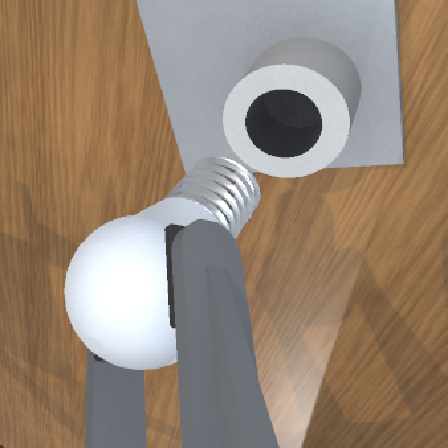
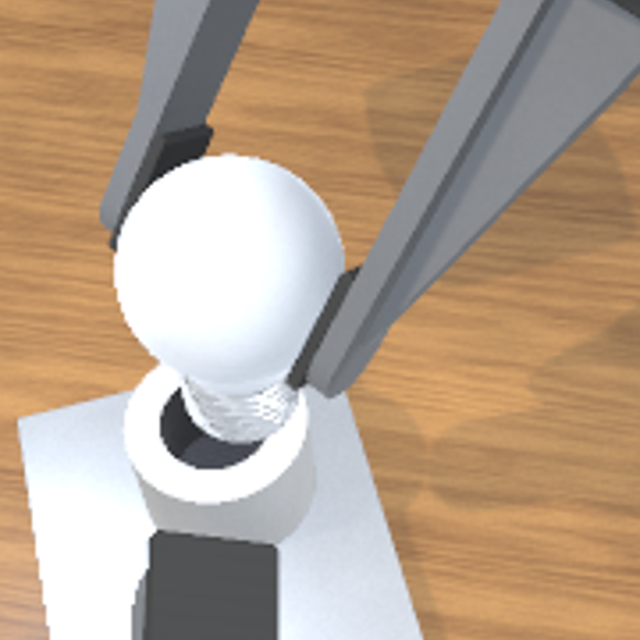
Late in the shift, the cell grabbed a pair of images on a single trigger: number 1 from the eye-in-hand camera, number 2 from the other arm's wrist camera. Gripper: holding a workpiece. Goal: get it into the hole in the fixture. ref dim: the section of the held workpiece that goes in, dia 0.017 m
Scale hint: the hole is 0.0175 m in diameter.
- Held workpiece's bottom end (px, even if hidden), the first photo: (225, 186)

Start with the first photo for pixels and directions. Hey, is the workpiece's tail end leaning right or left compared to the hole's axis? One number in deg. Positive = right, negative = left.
-6
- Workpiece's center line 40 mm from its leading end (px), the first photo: (125, 310)
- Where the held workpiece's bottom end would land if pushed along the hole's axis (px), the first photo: (250, 145)
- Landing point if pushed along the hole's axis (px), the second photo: (256, 459)
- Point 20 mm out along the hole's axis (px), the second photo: (197, 348)
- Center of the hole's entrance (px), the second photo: (215, 420)

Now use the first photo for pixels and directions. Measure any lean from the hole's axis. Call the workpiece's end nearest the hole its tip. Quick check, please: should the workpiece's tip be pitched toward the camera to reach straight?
No
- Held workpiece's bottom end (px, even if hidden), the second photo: (242, 390)
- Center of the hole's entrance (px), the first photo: (282, 124)
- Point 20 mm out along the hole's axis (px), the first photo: (259, 166)

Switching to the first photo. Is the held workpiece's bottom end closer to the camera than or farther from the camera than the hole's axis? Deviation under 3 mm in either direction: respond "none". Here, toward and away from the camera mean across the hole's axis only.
Farther

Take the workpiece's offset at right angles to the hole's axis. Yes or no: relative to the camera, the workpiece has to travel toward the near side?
Yes
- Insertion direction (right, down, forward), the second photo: [0.09, 0.59, 0.80]

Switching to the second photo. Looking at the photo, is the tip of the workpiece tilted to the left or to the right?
To the left.
